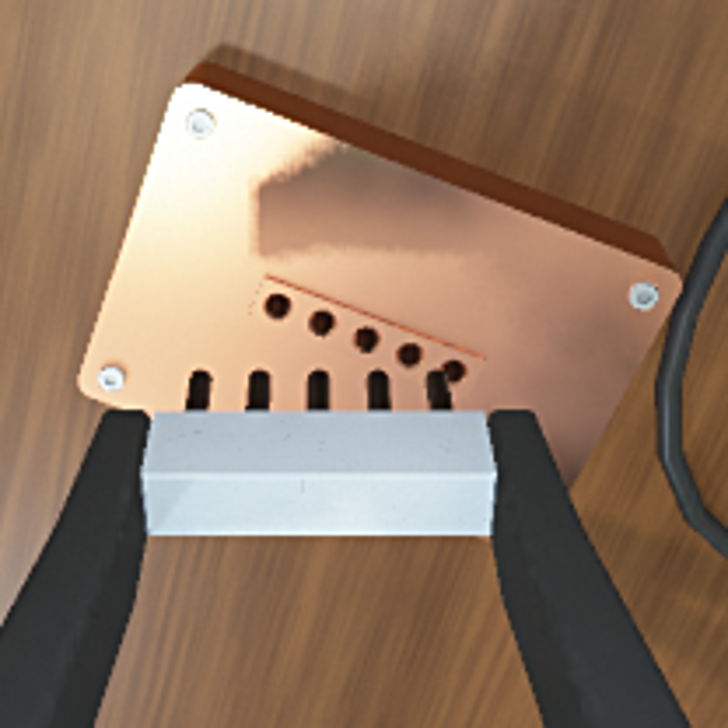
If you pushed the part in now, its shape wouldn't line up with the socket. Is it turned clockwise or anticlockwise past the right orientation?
It's turned anticlockwise past it.
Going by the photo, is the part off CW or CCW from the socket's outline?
It's off 20.7° CCW.
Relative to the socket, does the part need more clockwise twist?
Yes.
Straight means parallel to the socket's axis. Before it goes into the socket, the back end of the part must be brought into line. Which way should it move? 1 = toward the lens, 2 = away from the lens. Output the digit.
1
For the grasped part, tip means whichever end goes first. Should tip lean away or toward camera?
away
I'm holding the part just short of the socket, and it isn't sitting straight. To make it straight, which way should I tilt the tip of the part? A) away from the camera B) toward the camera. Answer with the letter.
A
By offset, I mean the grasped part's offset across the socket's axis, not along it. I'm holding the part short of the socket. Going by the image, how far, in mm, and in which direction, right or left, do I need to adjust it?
6.6 mm, right
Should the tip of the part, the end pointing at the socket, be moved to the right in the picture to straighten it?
Yes
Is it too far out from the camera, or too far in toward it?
Too far in toward the camera, 11.8 mm.
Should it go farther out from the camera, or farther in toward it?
Farther out from the camera, 11.8 mm.
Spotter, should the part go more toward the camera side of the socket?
No
